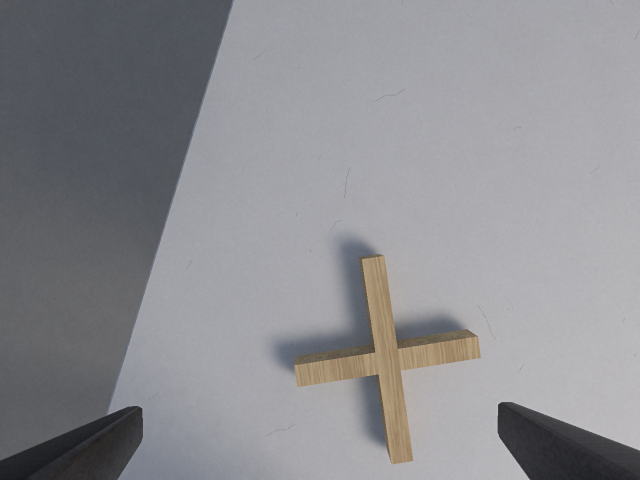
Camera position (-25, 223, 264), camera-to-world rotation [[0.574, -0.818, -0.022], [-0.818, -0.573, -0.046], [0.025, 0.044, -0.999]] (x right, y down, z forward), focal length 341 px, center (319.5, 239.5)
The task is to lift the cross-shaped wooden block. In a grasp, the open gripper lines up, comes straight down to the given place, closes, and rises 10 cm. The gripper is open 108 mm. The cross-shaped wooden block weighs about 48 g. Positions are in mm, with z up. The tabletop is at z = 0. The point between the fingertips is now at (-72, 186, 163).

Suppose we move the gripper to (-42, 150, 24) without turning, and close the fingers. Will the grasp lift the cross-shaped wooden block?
No.

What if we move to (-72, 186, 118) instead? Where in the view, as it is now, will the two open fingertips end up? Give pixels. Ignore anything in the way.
(194, 362) and (441, 360)
